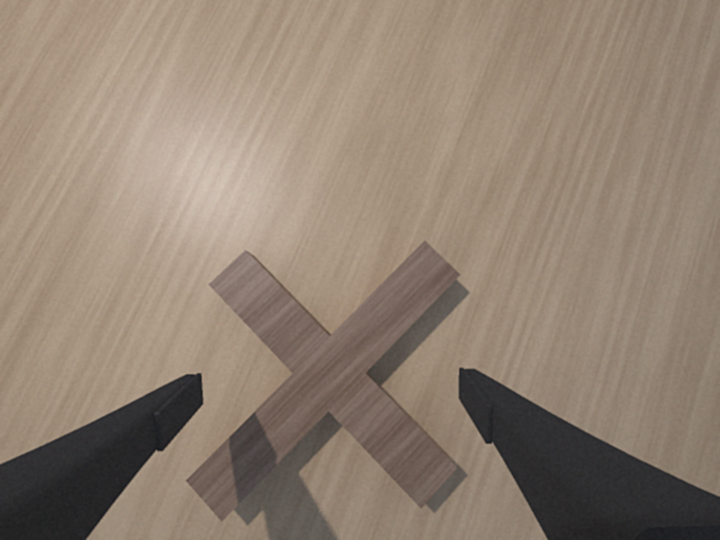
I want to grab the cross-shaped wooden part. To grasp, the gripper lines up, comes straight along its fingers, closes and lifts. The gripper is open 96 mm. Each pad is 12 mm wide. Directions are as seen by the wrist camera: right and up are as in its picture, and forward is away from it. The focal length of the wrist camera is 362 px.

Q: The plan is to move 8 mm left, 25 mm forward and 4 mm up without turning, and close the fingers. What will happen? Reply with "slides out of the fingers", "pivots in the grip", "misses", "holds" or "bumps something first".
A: holds
